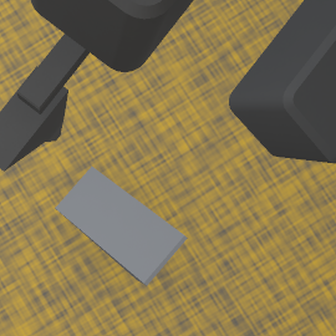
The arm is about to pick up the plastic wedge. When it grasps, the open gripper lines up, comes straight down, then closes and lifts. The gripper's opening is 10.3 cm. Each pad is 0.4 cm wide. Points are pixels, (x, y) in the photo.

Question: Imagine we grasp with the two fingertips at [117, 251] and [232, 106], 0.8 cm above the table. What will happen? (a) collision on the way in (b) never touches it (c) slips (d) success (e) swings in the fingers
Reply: a
